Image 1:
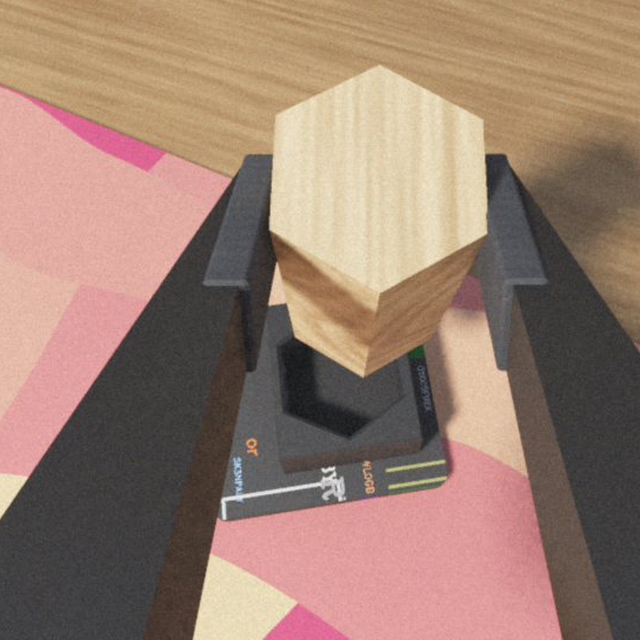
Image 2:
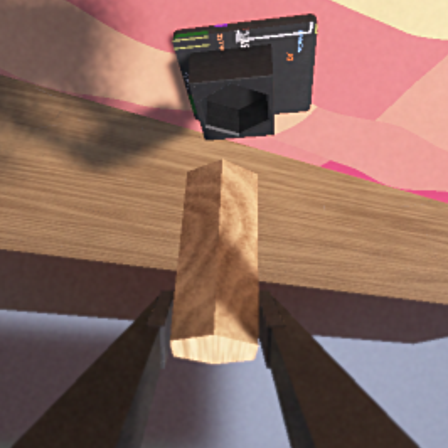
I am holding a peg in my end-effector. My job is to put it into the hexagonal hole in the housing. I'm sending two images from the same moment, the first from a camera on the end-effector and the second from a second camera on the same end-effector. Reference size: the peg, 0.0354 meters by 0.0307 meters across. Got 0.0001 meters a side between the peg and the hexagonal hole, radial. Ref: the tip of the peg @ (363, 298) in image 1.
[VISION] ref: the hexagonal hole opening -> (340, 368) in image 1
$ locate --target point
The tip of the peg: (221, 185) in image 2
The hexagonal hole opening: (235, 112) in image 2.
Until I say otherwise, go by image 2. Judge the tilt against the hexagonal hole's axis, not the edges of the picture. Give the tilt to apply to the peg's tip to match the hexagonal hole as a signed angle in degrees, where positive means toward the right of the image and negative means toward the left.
-2°

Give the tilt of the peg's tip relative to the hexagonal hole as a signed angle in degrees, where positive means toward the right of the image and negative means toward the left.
+2°

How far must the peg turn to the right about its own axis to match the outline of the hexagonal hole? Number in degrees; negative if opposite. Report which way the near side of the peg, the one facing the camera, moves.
-9

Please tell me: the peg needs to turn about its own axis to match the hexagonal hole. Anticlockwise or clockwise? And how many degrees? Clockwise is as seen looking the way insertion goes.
Anticlockwise, 9°

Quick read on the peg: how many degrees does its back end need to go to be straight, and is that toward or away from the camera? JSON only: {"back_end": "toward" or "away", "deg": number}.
{"back_end": "away", "deg": 8}

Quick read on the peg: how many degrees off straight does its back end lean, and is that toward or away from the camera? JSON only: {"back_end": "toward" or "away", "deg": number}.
{"back_end": "toward", "deg": 8}

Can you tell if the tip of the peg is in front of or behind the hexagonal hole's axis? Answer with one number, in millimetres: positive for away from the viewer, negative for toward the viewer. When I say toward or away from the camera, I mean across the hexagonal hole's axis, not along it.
+4.3

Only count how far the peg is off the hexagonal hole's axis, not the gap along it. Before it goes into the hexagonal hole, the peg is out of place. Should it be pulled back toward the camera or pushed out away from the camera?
Pulled back

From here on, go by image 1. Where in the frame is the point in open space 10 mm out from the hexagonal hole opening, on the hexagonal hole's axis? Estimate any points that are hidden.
(339, 356)

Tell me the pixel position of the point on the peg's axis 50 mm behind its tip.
(372, 229)

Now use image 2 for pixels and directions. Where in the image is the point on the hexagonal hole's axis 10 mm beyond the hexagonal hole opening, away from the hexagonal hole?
(235, 129)

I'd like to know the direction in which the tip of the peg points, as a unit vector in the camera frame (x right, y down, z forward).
[0.04, -0.86, 0.52]

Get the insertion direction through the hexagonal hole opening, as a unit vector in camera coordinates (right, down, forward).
[0.01, -0.92, 0.39]

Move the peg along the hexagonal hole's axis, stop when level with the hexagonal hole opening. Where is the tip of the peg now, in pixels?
(222, 118)

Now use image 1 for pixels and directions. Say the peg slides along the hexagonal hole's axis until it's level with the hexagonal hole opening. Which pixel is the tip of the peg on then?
(364, 352)
